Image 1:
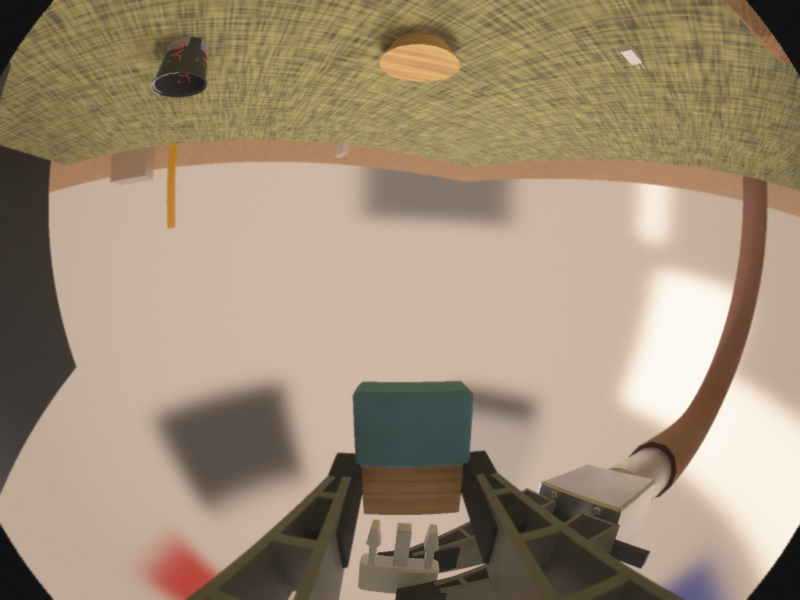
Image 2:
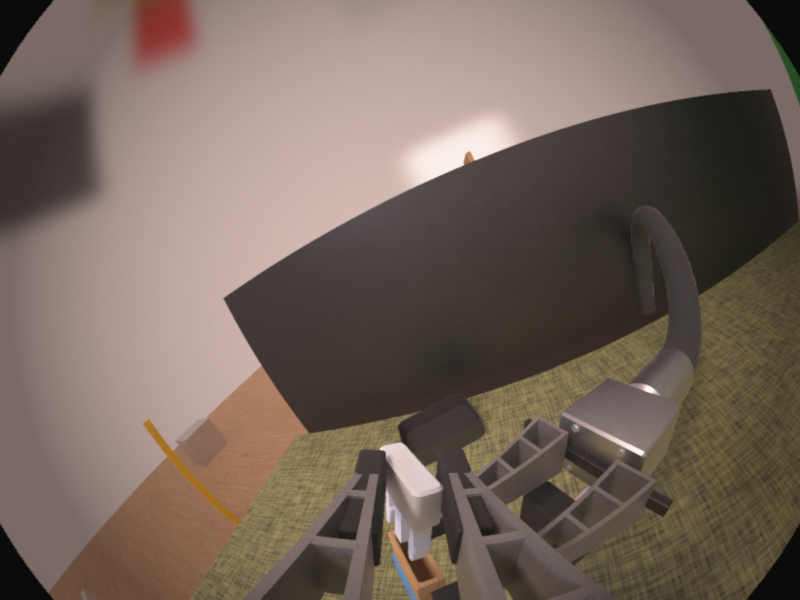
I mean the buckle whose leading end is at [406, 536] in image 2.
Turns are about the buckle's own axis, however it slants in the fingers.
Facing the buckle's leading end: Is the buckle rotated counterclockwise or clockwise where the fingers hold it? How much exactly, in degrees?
Clockwise, 22.4 deg
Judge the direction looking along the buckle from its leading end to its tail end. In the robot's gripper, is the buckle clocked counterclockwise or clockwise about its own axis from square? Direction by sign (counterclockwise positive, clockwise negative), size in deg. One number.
-22.4
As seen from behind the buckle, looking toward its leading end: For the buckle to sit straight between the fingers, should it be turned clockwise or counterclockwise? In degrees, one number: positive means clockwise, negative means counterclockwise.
22.4
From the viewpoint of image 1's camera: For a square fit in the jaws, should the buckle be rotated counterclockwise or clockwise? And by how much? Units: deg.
Counterclockwise, 22.4 deg
